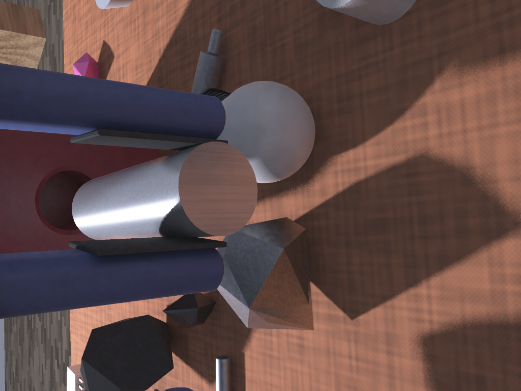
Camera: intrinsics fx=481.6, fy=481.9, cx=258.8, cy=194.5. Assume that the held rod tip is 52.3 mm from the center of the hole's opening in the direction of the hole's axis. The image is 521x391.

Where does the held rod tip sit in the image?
[104, 209]
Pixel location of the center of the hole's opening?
[72, 200]
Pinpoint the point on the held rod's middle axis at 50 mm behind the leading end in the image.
[174, 196]
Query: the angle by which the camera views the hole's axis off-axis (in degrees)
17.4°
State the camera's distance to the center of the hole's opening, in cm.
22.6 cm
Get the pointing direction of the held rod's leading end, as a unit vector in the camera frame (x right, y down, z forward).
[-0.62, 0.09, 0.78]
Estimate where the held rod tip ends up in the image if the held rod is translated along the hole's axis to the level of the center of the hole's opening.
[59, 205]
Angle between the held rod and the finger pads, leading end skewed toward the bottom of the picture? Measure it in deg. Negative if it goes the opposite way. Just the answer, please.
+5.5
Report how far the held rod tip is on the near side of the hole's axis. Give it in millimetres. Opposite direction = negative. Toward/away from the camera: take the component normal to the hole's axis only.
+5.3
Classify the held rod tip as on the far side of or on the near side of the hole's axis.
near side
